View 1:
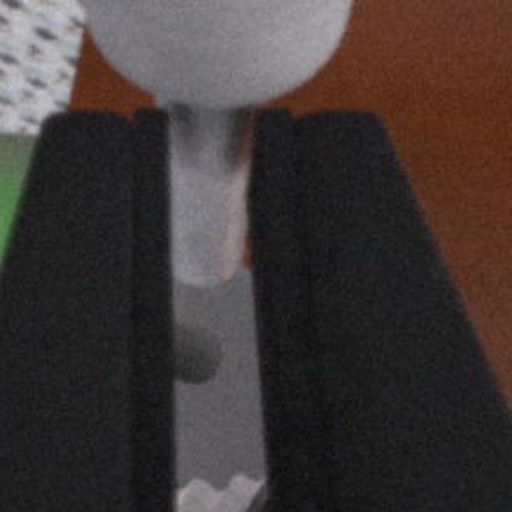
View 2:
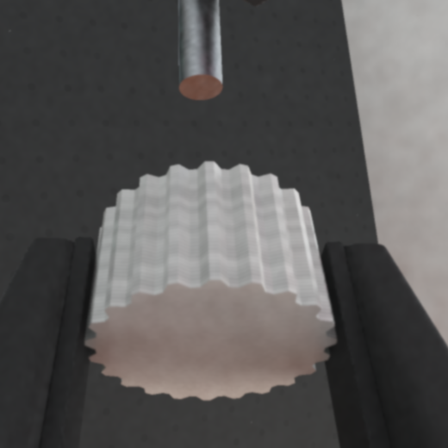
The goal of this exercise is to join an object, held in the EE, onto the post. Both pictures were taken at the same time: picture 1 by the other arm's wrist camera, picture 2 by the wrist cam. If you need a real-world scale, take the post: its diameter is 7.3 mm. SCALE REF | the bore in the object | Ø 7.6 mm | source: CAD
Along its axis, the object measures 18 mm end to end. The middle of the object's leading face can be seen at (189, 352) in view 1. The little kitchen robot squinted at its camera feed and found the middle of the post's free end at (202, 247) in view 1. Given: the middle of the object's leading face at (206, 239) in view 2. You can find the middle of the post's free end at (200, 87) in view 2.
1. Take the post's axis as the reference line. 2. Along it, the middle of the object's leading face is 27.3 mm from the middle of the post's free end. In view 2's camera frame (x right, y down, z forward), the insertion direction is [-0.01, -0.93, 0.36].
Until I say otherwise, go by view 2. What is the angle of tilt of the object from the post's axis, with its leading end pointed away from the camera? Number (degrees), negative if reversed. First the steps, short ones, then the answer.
If it were straight, the object would be seen about 71° from end-on
It's seen about 51° from end-on
Its rear end leans 71 - 51 = 20° towards the camera, so its leading end points away from the camera
Answer: +20
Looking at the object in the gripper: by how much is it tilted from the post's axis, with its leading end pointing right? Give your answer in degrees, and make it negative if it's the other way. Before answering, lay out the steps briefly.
Leading end at (206, 239)
10 mm back along its center line: (208, 297)
If it were straight, that would be at (207, 307)
The difference has a component of 0.6 px right
At about 7.35 px/mm, that's 0.6 / 7.35 = 0.1 mm
Its rear end leans asin(0.1 / 10) = 1° that way, so its leading end points left
Answer: -1
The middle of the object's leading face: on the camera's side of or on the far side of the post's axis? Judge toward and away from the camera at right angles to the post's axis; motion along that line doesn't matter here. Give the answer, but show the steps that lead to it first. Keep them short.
View 2: leading end at (206, 239), post at (200, 87)
View 1: leading end at (189, 352), post at (202, 247)
Let g be the gap along the axis, d the offset away from view 2's camera, and s the offset to the right in view 2
s ≈ 0.2 mm
In view 2 it looks 21.5 mm out along the axis: 0.82 g + 0.57 d = 21.5
In view 1 it looks 11.3 mm out along the axis: 0.37 g - 0.73 d + 0.57 s = 11.3
Solving: g = 27.3 mm, d = -1.5 mm
Answer: Camera's side
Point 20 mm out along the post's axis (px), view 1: (198, 319)
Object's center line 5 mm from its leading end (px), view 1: (178, 376)
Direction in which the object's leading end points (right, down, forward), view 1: [0.23, -0.72, -0.65]
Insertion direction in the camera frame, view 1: [0.00, -0.54, -0.84]
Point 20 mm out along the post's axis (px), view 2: (203, 197)
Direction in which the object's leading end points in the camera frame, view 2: [-0.01, -0.75, 0.66]
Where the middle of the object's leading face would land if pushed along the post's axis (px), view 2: (201, 82)
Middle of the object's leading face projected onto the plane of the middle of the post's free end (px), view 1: (192, 260)
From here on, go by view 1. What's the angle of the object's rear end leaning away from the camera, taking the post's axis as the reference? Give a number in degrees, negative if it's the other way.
-16
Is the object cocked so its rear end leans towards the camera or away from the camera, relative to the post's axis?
Towards
